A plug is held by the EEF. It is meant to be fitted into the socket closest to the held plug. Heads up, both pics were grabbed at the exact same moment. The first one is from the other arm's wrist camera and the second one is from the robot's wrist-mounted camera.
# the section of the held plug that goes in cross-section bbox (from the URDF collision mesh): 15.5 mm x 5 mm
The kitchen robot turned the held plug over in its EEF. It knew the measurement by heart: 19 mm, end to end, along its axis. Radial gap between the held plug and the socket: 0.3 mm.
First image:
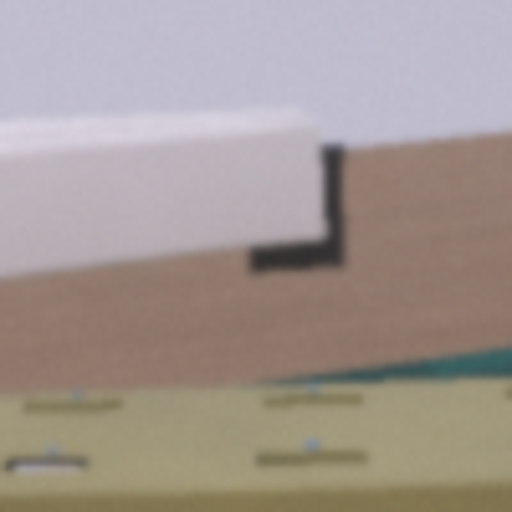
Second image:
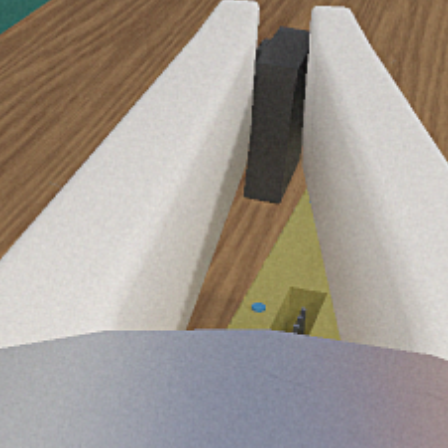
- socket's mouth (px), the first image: [313, 399]
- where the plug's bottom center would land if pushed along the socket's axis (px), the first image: [302, 391]
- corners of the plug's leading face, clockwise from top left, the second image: [265, 155], [299, 161], [279, 205], [242, 198]
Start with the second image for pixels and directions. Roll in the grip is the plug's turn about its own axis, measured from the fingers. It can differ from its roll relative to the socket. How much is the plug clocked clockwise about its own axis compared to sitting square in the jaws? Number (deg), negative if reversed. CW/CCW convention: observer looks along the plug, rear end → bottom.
9
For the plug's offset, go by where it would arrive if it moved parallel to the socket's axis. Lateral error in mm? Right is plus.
-5 mm
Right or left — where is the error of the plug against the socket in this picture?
Left
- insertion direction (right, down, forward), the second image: [-0.07, 0.97, 0.22]
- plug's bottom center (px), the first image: [297, 267]
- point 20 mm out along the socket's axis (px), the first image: [309, 277]
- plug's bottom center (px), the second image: [272, 179]
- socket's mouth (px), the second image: [296, 315]
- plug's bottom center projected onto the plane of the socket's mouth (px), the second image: [262, 316]
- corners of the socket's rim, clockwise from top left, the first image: [263, 396], [363, 393], [364, 403], [262, 406]
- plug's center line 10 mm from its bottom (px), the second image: [280, 110]
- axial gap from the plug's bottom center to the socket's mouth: 21 mm
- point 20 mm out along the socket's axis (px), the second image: [306, 183]
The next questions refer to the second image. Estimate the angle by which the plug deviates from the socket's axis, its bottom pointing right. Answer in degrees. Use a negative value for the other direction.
-3
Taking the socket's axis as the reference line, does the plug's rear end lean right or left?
right
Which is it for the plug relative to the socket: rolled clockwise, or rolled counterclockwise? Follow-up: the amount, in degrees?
3° counterclockwise
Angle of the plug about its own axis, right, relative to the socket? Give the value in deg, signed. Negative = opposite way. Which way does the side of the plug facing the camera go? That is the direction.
3
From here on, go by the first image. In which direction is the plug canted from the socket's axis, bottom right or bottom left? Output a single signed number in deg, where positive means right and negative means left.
0
